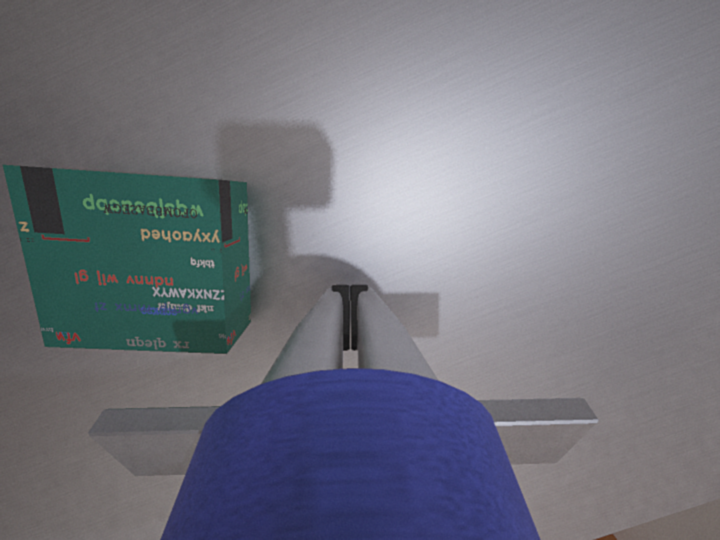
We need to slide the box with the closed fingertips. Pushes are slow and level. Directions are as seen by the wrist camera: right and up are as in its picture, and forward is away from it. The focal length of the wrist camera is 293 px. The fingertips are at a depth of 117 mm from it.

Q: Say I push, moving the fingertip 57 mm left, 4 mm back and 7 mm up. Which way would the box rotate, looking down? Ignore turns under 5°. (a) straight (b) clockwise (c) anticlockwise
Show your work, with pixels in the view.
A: The push goes from (349, 292) to (202, 274).
In the view, it goes mostly left.
The center of mass is at (152, 259). Projected to the push's height, it's at (134, 265).
The push's line passes through the center of mass.
Pushing left, through the center of mass, slides it with almost no turn.
Answer: a

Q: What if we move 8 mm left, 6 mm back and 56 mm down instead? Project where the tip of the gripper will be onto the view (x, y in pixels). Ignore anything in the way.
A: (328, 440)

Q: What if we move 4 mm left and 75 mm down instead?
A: (339, 481)
